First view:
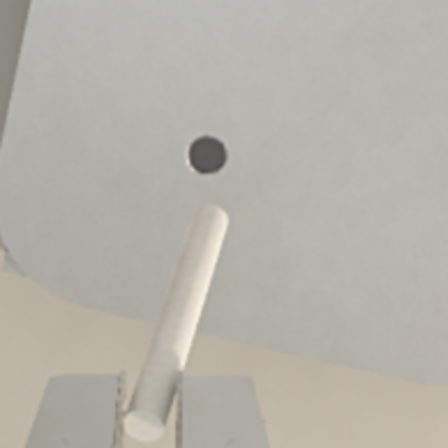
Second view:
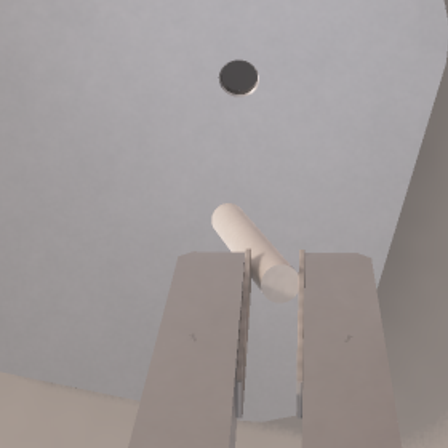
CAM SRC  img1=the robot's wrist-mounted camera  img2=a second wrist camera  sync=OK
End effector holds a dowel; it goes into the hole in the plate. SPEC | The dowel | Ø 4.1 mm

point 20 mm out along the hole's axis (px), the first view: (208, 198)
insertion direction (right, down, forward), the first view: [0.00, -0.36, 0.93]
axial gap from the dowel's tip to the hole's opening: 37 mm
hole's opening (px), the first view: (206, 155)
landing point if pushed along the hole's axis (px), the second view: (240, 95)
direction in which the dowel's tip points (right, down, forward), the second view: [-0.20, -0.16, 0.97]
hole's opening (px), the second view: (239, 78)

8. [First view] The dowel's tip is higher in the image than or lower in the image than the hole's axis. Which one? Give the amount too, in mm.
higher, 2 mm

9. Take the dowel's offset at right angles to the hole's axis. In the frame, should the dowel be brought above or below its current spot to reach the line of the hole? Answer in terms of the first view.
Below

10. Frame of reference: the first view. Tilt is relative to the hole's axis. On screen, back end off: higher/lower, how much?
Lower, 17°
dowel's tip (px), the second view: (228, 219)
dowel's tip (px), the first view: (210, 219)
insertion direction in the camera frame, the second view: [0.00, -0.45, 0.89]
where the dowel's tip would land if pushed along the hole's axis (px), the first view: (205, 137)
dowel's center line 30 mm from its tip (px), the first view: (156, 386)
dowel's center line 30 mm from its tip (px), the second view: (270, 271)

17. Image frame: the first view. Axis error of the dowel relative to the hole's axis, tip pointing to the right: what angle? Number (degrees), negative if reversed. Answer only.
11

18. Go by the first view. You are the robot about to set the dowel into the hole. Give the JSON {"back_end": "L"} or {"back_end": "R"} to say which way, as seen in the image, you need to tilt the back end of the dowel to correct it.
{"back_end": "R"}
